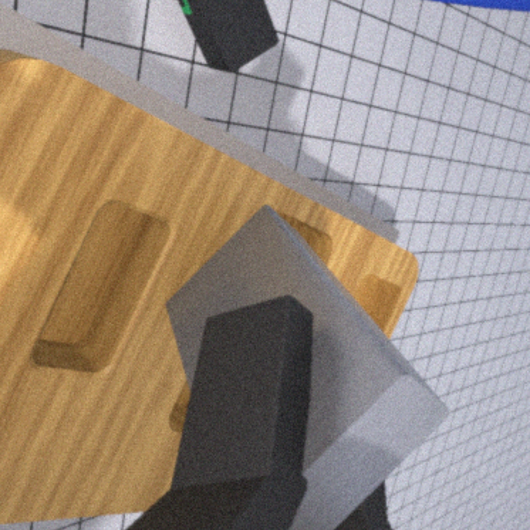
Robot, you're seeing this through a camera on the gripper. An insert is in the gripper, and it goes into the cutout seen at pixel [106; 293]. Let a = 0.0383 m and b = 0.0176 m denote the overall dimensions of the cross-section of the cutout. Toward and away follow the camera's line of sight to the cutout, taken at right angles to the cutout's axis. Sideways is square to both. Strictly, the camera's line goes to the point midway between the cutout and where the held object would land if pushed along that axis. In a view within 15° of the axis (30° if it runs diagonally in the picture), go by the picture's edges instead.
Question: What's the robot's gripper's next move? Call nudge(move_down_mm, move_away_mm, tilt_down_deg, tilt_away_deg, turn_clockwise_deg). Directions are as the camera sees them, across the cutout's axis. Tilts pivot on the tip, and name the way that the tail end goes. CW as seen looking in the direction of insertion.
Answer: nudge(21.6, -18.5, -16, 11, -15)
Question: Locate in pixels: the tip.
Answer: [234, 270]
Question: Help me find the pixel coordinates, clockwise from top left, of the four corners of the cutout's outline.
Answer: [107, 200], [177, 226], [106, 376], [28, 367]
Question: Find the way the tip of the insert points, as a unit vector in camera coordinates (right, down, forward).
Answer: [-0.40, -0.41, 0.82]
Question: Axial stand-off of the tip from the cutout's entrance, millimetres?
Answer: 6.6 mm
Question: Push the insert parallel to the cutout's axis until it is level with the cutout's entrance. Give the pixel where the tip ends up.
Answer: [220, 260]
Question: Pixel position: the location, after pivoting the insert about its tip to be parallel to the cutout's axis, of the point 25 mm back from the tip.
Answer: [298, 310]
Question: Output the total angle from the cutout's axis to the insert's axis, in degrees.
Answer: 19
